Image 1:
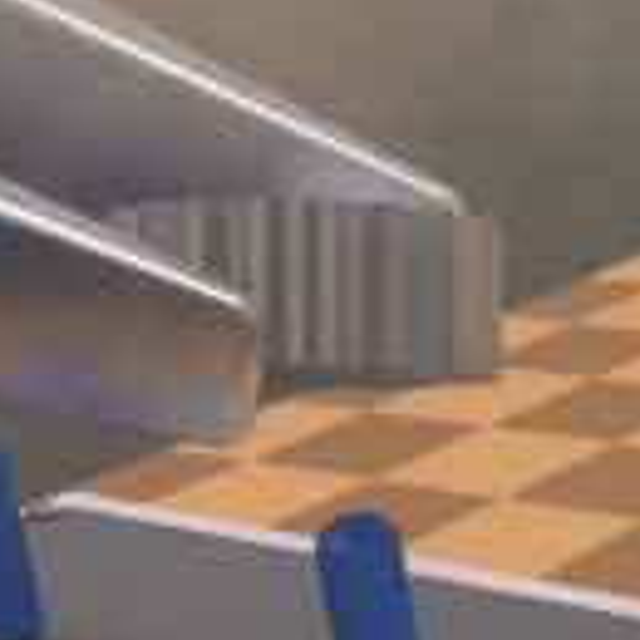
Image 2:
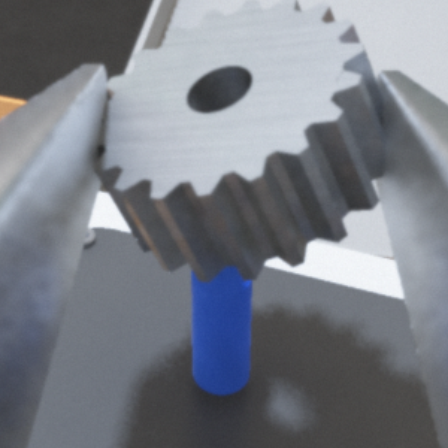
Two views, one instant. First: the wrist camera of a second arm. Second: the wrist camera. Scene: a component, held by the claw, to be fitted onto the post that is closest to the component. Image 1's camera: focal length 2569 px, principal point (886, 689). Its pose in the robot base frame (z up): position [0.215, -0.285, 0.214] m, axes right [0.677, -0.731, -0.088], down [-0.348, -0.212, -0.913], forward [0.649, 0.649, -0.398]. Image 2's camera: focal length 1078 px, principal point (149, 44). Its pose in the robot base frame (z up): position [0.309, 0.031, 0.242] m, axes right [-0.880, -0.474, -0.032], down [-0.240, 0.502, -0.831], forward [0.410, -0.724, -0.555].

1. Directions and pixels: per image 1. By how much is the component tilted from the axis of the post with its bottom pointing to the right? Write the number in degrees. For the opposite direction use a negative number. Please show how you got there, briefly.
Bottom at (308, 377)
10 mm back along its center line: (307, 275)
If it were straight, that would be at (289, 278)
The difference has a component of 17.8 px to the right
At about 10.45 px/mm, that's 17.8 / 10.45 = 1.7 mm
Its tail end leans asin(1.7 / 10) = 10° that way, so its bottom points to the left
Answer: -10

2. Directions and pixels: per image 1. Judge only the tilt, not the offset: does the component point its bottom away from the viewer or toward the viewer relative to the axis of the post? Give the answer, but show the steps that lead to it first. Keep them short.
If it were straight, the component would be seen about 75° from end-on
It's seen about 94° from end-on
Its tail end leans 94 - 75 = 19° away from the viewer, so its bottom points toward the viewer
Answer: Toward

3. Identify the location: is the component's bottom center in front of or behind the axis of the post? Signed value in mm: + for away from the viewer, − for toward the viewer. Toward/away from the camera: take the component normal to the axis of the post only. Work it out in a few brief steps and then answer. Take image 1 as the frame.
Image 1: bottom at (308, 377), post at (354, 521)
Image 2: bottom at (259, 171), post at (222, 265)
Let g be the gap along the axis, d the offset away from image 1's camera, and s the offset to the right in image 1
s ≈ -1.9 mm
In image 1 it looks 14.6 mm out along the axis: 0.95 g + 0.31 d = 14.6
In image 2 it looks 4.9 mm across the axis (right is positive): -0.85 d - 0.53 s = 4.9
Solving: g = 16.9 mm, d = -4.6 mm
Answer: -4.6
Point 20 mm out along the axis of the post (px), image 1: (319, 333)
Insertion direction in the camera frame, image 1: [0.09, 0.91, 0.40]
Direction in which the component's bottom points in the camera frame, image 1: [0.00, 1.00, 0.05]
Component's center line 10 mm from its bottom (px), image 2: (233, 117)
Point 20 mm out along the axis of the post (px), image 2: (222, 157)
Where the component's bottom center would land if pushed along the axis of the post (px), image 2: (256, 262)
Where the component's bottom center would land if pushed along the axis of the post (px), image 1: (337, 539)

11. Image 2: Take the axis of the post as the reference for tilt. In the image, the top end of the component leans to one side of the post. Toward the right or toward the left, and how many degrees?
Toward the left, 21°

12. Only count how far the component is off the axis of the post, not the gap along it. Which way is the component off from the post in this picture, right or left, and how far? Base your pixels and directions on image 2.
Right, 4.9 mm

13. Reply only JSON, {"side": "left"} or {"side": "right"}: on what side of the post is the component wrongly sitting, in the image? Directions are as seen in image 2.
{"side": "right"}
